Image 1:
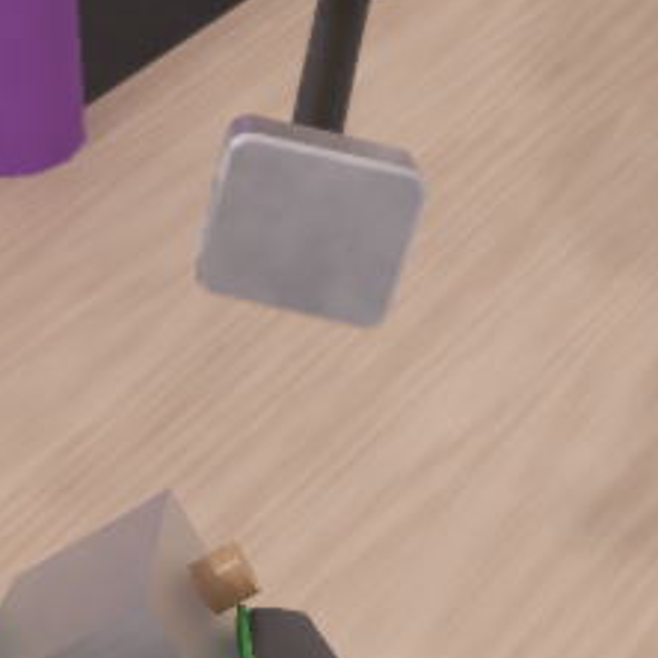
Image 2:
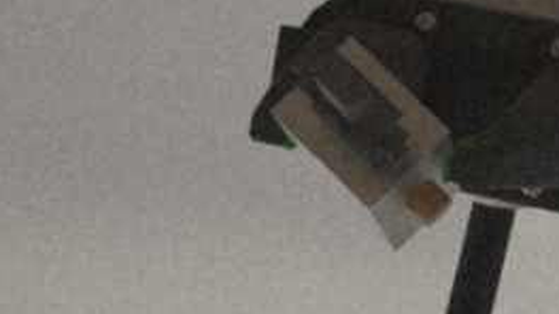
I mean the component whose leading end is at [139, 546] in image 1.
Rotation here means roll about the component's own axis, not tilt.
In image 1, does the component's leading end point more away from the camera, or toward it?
Away
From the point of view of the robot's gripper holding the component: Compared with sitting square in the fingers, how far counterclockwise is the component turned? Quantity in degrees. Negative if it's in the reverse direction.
31.3
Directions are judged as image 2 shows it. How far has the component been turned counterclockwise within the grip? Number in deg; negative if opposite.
-31.3
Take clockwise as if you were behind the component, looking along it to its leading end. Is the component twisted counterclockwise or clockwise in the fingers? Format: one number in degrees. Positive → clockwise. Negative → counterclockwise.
-31.3
